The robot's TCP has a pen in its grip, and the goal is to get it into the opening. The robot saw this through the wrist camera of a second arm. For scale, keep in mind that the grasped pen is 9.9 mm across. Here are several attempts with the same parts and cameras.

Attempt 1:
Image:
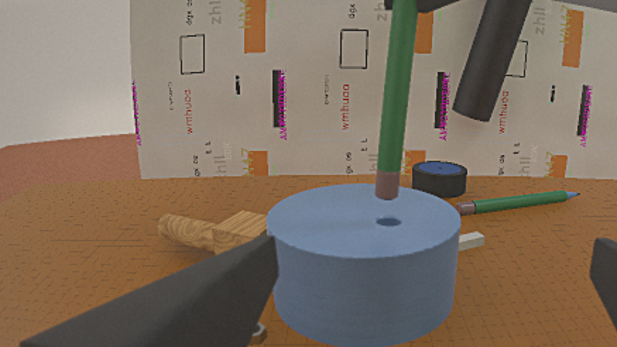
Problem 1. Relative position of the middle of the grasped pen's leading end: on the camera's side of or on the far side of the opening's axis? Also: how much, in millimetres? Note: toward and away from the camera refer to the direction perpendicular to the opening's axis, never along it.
3.8 mm to the camera's side

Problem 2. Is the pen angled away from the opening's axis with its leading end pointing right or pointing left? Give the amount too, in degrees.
3° left

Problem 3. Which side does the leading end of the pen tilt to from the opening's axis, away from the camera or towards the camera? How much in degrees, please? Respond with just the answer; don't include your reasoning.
2° away

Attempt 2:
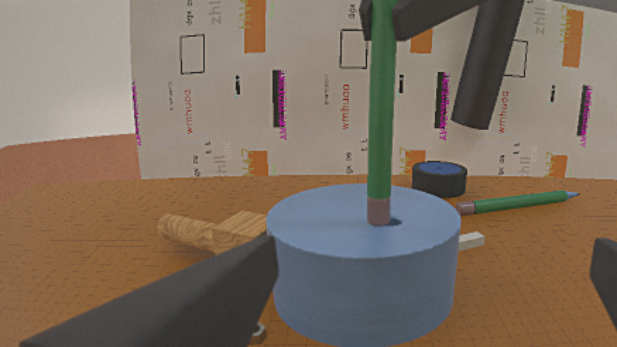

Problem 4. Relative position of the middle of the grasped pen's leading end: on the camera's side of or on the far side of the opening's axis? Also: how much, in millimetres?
3.6 mm to the camera's side

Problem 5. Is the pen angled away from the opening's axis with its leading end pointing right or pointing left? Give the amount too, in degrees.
0°

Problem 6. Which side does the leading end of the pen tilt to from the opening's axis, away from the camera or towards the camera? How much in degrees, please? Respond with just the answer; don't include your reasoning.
0°
